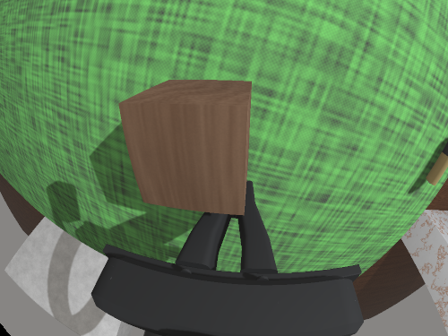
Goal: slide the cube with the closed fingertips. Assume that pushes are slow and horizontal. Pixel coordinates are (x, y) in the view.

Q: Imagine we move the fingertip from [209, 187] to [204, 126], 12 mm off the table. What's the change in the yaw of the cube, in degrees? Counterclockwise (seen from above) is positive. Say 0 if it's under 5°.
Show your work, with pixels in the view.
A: In the view, it goes mostly up.
The center of mass is at [198, 138]. Projected to the push's height, it's at [204, 127].
The push's line passes through the center of mass.
Pushing up, through the center of mass, slides it with almost no turn.
Answer: 0
